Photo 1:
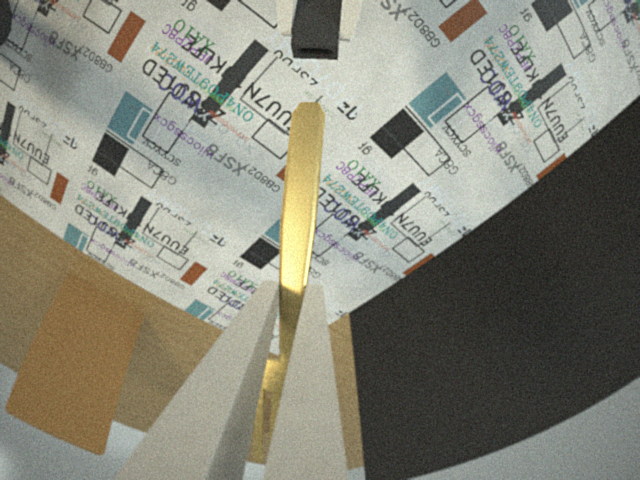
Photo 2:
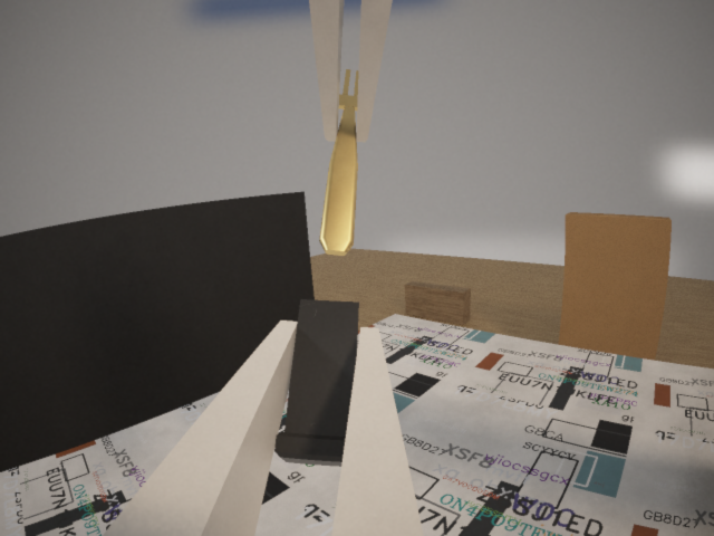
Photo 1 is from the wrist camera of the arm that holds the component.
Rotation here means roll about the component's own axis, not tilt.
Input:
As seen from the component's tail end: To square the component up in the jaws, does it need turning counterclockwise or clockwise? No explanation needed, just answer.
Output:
clockwise
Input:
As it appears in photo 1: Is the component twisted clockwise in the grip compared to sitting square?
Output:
no
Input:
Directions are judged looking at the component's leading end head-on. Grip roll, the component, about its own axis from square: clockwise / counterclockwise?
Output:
clockwise
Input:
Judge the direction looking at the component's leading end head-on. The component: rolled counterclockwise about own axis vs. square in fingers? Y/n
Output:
no
